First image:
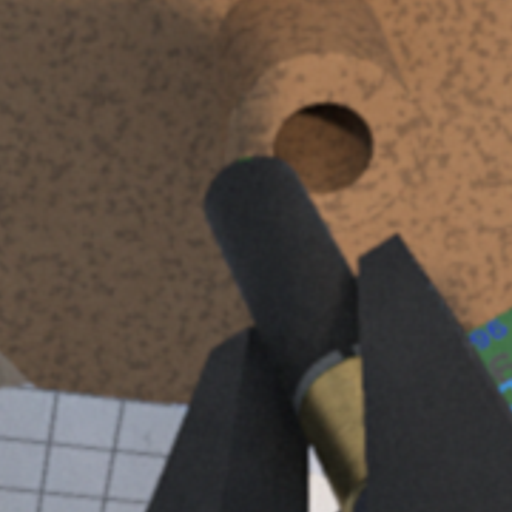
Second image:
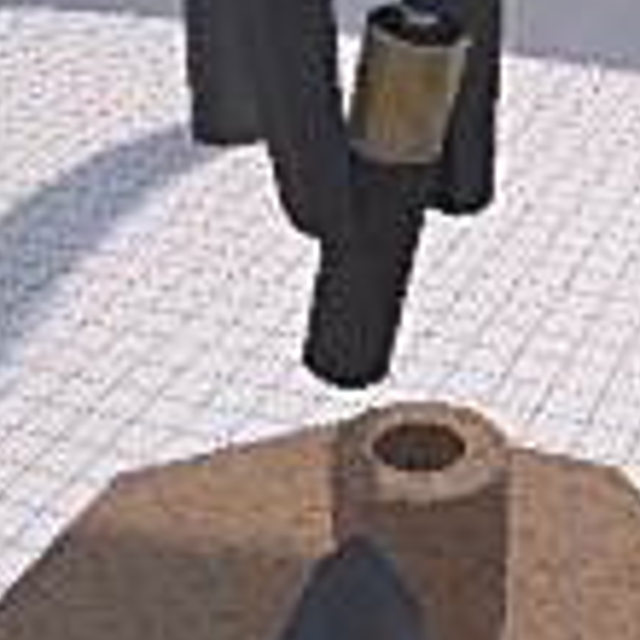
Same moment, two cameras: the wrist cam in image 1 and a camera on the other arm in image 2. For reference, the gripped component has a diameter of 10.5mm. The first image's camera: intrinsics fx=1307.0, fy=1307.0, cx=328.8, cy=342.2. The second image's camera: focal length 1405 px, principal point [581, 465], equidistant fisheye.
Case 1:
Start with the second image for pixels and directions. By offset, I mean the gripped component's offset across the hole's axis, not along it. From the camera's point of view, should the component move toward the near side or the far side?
Toward the near side.
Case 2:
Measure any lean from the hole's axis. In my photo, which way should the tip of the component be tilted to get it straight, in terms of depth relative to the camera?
Toward the camera
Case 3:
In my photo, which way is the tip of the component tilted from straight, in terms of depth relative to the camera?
Away from the camera
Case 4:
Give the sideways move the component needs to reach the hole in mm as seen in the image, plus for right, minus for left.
+8 mm
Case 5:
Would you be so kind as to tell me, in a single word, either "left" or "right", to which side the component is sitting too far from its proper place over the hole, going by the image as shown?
left
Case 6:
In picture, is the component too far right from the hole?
No
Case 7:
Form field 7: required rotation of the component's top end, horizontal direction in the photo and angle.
Left, 11°
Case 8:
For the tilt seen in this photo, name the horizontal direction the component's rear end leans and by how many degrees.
Right, 11°
